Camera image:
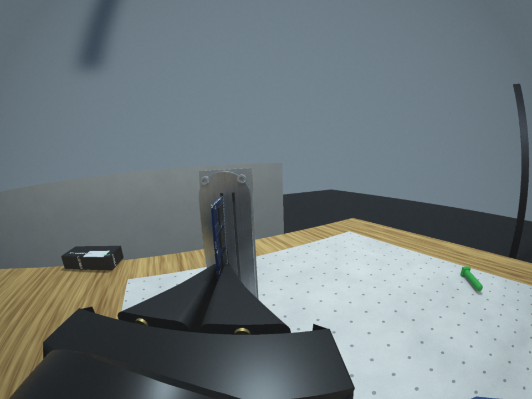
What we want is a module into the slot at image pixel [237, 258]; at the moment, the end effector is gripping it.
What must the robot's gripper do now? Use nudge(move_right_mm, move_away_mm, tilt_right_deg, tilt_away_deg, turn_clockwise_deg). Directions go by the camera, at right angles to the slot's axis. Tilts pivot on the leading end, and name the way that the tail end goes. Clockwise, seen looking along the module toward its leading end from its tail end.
nudge(6.8, -4.1, 0, 0, -1)

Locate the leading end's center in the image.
x=226, y=261

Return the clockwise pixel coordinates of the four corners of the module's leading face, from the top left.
x=221, y=199, x=223, y=199, x=232, y=310, x=230, y=310

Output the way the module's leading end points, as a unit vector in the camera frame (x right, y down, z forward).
[-0.04, -0.15, 0.99]

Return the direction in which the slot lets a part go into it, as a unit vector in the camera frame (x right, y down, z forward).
[-0.04, -0.16, 0.99]

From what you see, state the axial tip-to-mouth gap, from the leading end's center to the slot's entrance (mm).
0

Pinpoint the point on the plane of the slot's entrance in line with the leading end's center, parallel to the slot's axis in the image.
x=226, y=261
